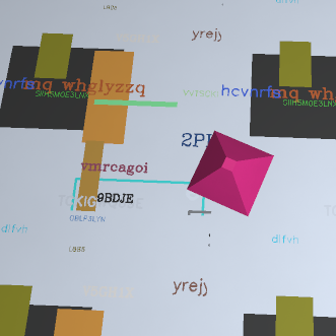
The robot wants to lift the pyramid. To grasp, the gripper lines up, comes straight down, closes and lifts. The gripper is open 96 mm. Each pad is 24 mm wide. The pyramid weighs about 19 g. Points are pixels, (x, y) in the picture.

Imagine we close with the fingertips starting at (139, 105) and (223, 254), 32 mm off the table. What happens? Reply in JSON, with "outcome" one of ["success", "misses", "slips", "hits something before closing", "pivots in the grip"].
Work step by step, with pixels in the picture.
Way in: clear.
Between the pads: nothing. They close 16 mm short of it.
Answer: {"outcome": "misses"}
